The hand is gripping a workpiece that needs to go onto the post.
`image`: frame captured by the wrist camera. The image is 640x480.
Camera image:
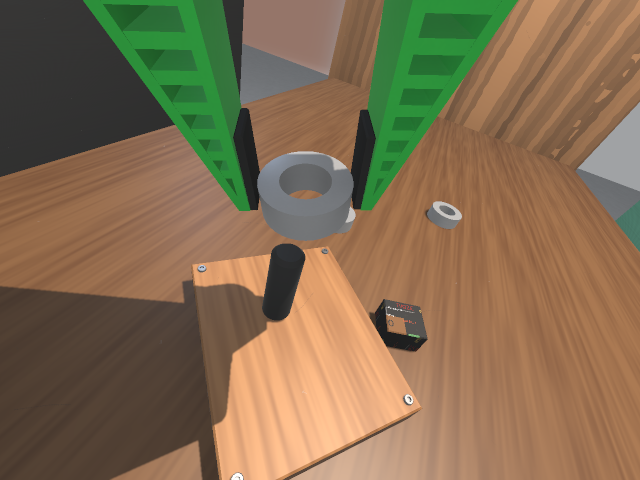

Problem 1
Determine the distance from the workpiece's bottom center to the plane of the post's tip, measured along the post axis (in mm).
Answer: 27.7 mm
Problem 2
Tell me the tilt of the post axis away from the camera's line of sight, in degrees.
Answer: 45.3°
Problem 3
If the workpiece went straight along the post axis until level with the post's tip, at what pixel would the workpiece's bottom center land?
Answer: [293, 257]
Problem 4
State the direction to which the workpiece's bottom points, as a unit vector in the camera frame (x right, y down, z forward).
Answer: [-0.03, 0.60, 0.80]
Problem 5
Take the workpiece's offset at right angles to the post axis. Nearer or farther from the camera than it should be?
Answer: nearer
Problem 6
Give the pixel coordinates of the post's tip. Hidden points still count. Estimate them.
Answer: [289, 252]
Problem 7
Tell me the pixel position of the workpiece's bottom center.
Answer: [305, 206]
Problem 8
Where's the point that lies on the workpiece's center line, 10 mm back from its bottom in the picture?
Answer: [305, 186]
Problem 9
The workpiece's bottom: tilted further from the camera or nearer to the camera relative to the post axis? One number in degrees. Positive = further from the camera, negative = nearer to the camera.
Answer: +12.3
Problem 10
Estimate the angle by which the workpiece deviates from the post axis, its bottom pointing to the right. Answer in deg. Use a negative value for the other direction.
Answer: +10.2
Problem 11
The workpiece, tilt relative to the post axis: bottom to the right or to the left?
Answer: right
